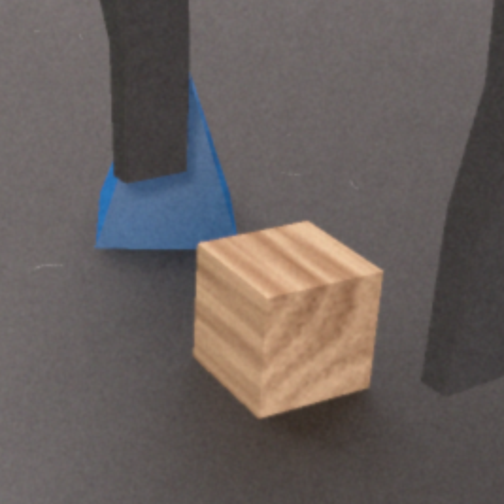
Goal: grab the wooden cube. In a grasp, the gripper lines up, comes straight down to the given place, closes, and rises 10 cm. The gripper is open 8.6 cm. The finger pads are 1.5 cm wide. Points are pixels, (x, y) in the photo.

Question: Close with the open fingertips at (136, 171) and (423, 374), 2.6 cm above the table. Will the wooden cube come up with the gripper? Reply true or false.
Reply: false
